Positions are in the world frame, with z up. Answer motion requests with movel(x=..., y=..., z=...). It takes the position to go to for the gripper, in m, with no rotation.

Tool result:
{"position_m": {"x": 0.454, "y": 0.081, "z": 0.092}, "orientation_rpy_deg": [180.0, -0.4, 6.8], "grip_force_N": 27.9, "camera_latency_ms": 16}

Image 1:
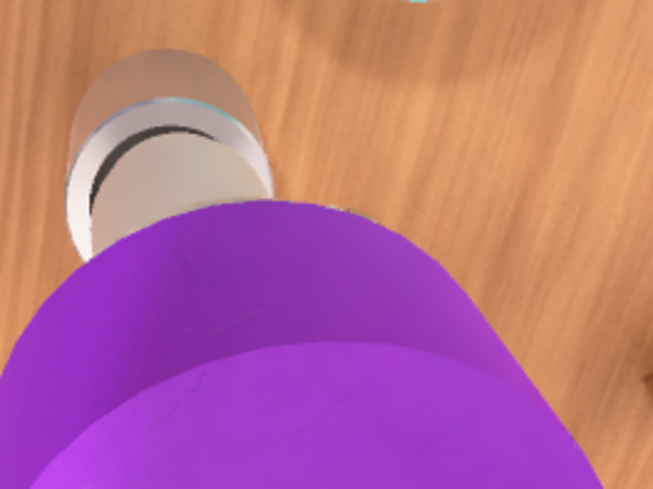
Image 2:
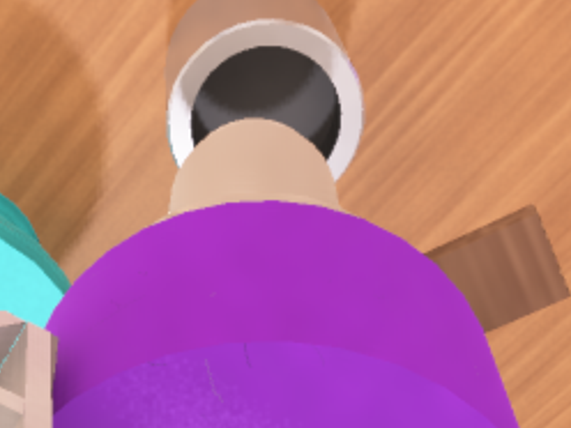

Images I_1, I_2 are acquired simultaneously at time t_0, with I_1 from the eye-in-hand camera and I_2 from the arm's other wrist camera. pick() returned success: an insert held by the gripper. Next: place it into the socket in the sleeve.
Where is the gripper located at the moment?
{"x": 0.454, "y": 0.081, "z": 0.092}

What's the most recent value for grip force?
27.9 N

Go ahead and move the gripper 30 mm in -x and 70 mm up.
movel(x=0.424, y=0.081, z=0.162)
